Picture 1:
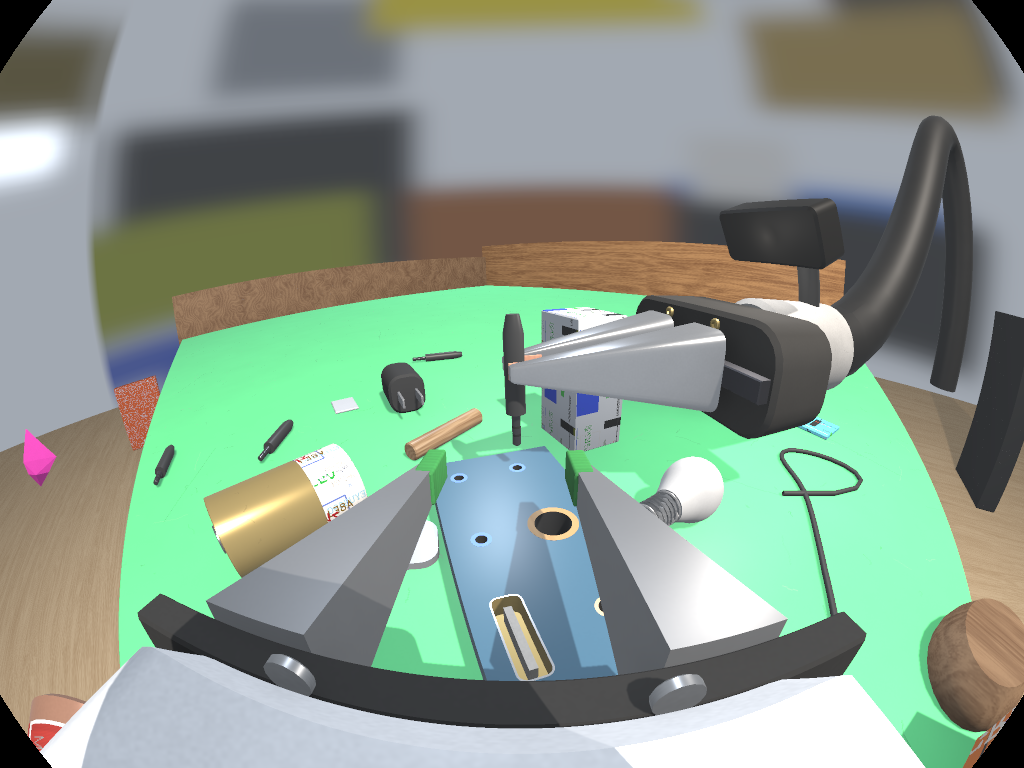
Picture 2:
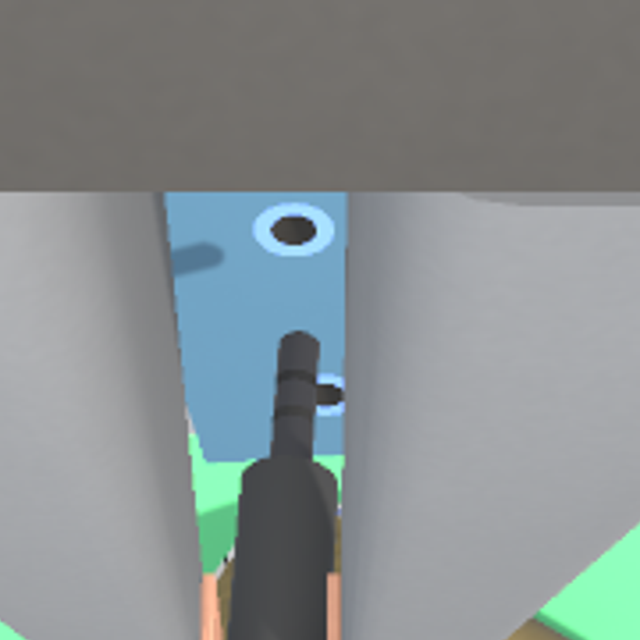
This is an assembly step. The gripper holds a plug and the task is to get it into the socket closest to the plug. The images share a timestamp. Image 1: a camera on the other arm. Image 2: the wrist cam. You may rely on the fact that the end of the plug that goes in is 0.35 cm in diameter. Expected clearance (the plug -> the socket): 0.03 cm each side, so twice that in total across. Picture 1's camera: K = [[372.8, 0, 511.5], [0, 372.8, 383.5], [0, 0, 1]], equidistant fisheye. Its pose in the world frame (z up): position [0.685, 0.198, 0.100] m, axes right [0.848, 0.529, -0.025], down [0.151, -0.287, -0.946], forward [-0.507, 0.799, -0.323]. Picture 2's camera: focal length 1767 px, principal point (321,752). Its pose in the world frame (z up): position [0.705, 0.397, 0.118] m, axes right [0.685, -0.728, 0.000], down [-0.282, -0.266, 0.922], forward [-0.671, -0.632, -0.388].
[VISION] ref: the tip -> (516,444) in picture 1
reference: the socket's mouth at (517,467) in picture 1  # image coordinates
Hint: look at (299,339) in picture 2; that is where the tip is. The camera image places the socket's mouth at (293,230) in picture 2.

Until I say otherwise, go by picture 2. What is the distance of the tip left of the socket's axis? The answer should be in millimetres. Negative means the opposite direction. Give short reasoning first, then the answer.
Tip at (299,339), socket at (293,230)
Gap along the axis ≈ 11.5 mm
Pushed straight in, it lands at (300,230)
Its miss has a component of 6.4 px right
Scale that way ≈ 11.49 px/mm
Offset = 6.4 / 11.49 = 0.6 mm
Answer: -0.6
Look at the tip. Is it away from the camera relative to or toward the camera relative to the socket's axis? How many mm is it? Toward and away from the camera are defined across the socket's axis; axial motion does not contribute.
0.0 mm
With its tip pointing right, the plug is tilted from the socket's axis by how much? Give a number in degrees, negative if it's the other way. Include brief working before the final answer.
Tip at (299,339)
20 mm back along its center line: (284,546)
If it were straight, that would be at (298,547)
The difference has a component of 13.6 px left
At about 12.48 px/mm, that's 13.6 / 12.48 = 1.1 mm
Its rear end leans asin(1.1 / 20) = 3° that way, so its tip points right
Answer: 3
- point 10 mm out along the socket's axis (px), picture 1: (516,447)
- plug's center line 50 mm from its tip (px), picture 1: (512,321)
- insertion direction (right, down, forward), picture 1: [0.03, 0.95, 0.32]
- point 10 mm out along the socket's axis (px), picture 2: (293,325)
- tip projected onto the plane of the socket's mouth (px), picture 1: (517,468)
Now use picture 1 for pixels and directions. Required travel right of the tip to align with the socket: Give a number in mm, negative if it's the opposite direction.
-0.1
